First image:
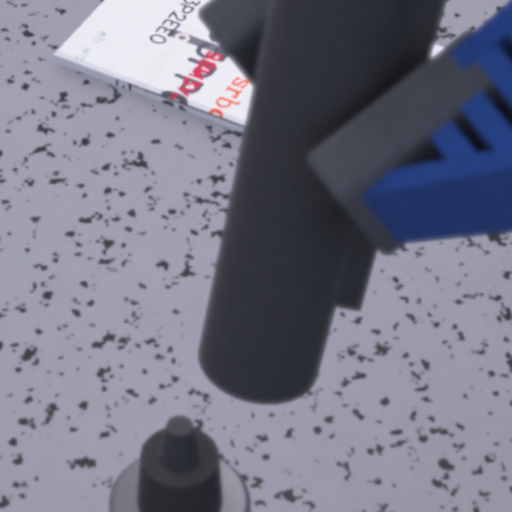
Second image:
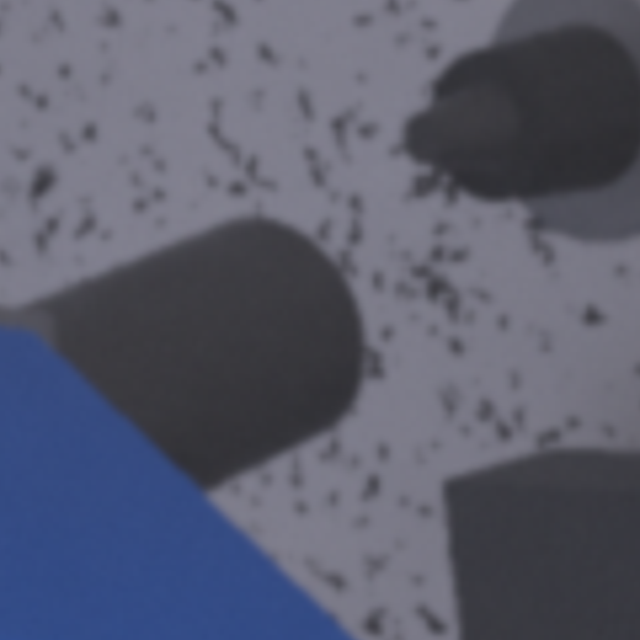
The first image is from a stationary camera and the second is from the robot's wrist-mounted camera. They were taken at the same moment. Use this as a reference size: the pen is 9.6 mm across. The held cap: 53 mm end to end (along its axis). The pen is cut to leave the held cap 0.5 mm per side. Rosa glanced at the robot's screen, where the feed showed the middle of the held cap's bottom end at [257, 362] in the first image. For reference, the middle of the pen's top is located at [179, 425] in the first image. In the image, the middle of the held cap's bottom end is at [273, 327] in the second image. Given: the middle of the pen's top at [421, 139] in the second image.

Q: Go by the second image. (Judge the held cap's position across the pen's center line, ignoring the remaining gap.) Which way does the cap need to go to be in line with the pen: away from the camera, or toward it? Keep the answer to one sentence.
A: It needs to go toward the camera.
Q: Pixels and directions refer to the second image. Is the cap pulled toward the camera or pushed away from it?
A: pushed
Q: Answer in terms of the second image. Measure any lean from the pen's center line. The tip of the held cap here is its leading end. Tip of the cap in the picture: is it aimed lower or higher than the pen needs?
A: higher
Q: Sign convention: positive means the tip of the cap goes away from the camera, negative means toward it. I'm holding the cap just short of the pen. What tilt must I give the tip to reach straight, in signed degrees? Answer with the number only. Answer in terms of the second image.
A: -6
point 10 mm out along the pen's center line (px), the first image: [179, 363]
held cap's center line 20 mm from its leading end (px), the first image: [293, 213]
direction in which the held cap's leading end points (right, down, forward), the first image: [-0.15, 0.72, 0.68]
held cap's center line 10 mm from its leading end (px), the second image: [151, 383]
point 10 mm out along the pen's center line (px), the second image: [289, 165]
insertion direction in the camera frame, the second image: [0.82, -0.20, 0.53]
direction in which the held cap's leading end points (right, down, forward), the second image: [0.73, -0.31, 0.60]
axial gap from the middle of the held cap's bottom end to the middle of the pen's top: 12.6 mm
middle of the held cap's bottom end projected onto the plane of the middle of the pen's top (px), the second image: [440, 287]
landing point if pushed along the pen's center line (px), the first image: [254, 441]
